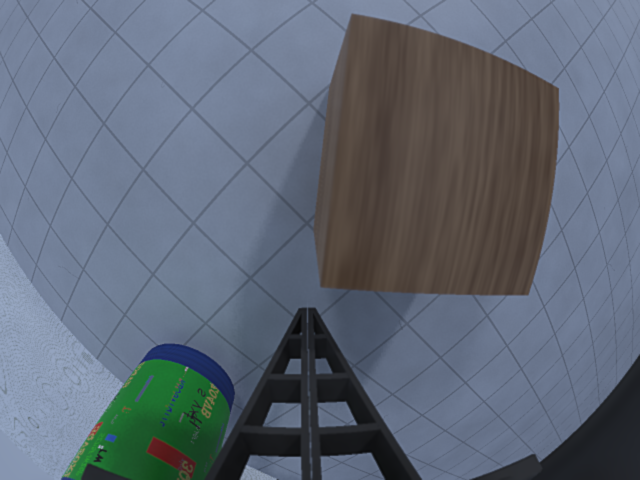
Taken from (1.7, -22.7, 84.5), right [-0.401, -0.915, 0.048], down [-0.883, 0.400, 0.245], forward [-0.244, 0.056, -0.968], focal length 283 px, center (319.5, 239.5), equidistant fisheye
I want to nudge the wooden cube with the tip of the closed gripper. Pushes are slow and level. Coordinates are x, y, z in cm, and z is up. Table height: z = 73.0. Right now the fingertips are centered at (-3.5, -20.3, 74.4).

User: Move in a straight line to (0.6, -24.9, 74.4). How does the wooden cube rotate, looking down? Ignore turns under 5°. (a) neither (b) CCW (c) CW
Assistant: c

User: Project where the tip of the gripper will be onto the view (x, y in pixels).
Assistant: (376, 174)

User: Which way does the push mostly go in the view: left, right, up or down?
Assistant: up

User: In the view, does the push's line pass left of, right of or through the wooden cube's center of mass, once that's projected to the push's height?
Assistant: Left of it

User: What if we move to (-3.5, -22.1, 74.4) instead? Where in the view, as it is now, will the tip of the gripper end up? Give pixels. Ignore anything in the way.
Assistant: (348, 299)

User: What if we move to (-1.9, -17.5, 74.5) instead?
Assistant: (226, 308)

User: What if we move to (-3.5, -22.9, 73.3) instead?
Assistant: (361, 280)
